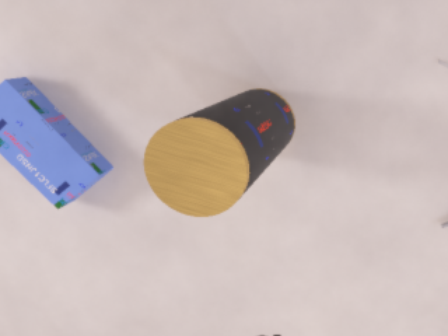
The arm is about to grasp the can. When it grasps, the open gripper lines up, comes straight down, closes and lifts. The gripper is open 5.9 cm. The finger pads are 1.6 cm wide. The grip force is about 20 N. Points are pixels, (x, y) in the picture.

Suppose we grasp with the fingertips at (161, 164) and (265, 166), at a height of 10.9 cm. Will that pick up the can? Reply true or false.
true
